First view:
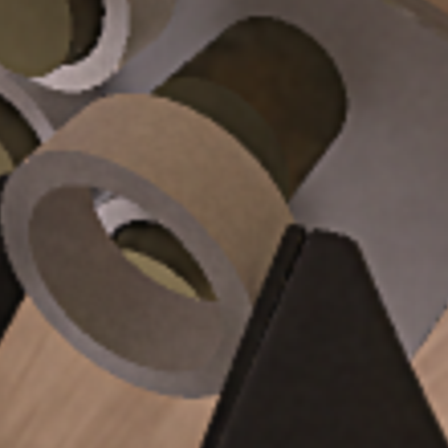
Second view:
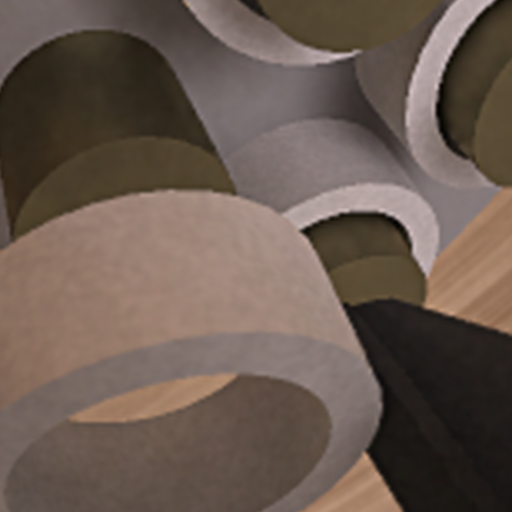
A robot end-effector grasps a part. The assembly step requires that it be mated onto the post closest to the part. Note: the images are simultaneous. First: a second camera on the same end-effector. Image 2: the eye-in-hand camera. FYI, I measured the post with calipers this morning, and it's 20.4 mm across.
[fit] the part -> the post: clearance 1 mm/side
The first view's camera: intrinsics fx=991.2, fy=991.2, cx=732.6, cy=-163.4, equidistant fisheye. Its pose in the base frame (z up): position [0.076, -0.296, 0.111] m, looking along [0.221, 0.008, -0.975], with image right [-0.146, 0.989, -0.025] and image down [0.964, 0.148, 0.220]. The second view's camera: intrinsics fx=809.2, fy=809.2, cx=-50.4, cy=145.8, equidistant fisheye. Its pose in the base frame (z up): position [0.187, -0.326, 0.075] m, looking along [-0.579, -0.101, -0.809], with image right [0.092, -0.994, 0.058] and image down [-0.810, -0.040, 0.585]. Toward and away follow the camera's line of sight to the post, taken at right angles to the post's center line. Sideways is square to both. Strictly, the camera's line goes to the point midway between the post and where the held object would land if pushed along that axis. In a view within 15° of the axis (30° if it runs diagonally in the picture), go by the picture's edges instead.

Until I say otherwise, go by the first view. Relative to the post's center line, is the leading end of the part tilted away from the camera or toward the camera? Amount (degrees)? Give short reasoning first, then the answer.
Leading end at [176, 217]
10 mm back along its center line: [132, 270]
If it were straight, that would be at [129, 269]
The difference has a component of 1.3 px toward the camera
At about 5.79 px/mm, that's 1.3 / 5.79 = 0.2 mm
Its tail end leans asin(0.2 / 10) = 1° that way, so its leading end points away from the camera
Answer: away, 1°

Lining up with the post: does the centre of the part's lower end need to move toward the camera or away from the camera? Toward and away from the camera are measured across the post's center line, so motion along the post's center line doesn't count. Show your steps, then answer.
The first view: leading end at [176, 217], post at [212, 156]
The second view: leading end at [138, 339], post at [128, 232]
Let g be the gap along the axis, d the offset away from the first view's camera, and s the offset downward in the first view
s ≈ 1.5 mm
In the first view it looks 7.7 mm out along the axis: 0.7 g + 0.72 d - 0.01 s = 7.7
In the second view it looks 8.0 mm out along the axis: 0.7 g - 0.3 d - 0.64 s = 8.0
Solving: g = 12.3 mm, d = -1.2 mm
Answer: away
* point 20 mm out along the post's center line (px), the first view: [125, 251]
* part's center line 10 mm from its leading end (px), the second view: [165, 448]
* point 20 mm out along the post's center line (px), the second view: [187, 418]
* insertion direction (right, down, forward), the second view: [-0.06, -0.59, 0.81]
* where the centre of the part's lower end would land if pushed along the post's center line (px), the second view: [106, 231]
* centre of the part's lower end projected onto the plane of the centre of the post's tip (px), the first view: [226, 160]

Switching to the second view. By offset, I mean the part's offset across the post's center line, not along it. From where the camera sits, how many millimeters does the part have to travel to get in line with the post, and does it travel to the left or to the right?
1.8 mm, to the right

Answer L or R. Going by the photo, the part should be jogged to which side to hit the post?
R
